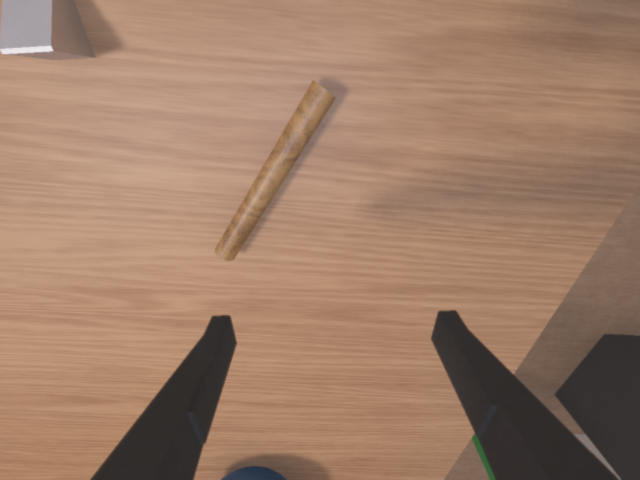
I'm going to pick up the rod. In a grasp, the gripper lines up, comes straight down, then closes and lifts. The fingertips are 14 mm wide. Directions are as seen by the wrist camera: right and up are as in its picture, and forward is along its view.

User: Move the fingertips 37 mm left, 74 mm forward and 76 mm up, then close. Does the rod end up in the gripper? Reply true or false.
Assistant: true

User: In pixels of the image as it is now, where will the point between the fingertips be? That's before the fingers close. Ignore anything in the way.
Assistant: (274, 181)

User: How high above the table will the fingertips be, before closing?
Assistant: 5 mm

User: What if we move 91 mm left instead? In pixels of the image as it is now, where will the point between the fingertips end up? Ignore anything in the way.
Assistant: (111, 327)

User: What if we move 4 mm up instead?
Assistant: (334, 316)
